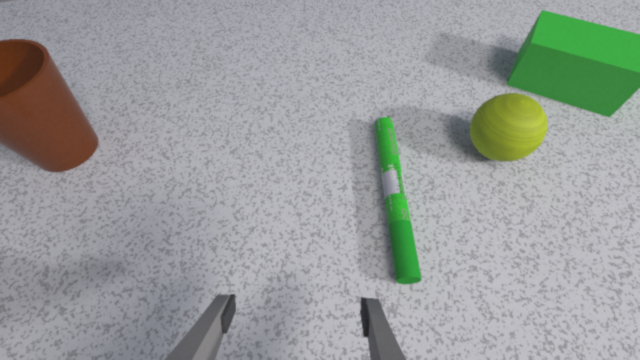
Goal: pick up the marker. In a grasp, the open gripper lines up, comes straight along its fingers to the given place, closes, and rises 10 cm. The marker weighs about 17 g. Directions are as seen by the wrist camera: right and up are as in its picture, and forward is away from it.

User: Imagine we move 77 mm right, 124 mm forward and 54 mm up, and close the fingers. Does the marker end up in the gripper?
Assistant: Yes.
